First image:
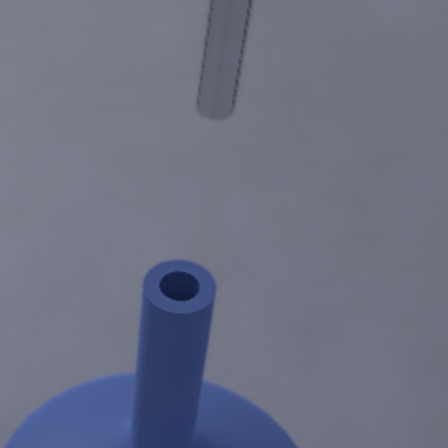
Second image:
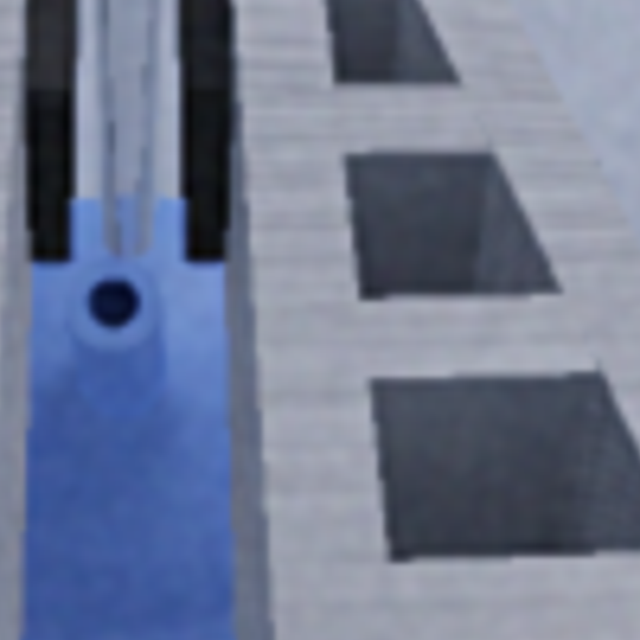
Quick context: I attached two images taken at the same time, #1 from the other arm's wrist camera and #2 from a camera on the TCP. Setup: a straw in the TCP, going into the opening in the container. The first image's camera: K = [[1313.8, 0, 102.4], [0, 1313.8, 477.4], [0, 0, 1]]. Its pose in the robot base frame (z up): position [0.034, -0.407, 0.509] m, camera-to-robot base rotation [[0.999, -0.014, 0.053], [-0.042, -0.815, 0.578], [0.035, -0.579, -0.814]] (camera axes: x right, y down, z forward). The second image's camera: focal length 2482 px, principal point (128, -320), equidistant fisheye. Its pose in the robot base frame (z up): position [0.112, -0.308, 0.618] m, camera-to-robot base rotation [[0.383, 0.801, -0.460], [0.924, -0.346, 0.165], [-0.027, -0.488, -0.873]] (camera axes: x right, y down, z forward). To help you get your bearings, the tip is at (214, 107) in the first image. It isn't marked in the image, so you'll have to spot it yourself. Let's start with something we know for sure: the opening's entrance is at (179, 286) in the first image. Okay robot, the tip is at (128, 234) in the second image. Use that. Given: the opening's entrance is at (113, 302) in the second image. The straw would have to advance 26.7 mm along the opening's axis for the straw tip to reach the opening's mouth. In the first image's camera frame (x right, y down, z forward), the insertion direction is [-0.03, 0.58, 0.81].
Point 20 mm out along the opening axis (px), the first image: (194, 163)
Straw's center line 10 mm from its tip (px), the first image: (227, 28)
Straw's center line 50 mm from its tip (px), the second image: (128, 32)
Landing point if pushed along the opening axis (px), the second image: (135, 313)
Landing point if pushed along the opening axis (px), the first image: (192, 277)
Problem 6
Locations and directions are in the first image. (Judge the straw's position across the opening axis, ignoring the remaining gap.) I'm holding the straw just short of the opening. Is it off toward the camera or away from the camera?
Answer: It's off away from the camera.
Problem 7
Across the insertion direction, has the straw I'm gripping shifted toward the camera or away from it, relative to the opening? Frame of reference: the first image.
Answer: It has shifted away from the camera.
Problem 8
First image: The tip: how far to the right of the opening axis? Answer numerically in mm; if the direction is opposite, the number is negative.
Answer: 2
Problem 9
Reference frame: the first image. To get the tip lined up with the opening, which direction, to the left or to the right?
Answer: Left
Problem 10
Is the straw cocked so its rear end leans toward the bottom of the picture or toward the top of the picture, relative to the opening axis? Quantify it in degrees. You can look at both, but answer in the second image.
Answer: Down, 1°
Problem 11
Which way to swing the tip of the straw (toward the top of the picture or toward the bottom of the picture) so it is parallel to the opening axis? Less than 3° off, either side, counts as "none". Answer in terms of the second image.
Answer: none
